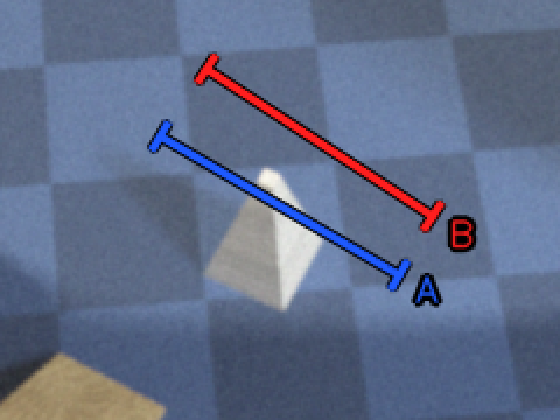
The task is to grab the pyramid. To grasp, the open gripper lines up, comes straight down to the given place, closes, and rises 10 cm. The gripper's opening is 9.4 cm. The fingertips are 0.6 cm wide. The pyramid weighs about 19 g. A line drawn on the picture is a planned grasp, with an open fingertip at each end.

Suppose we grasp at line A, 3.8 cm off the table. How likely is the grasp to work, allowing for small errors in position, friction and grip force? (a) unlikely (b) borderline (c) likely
c
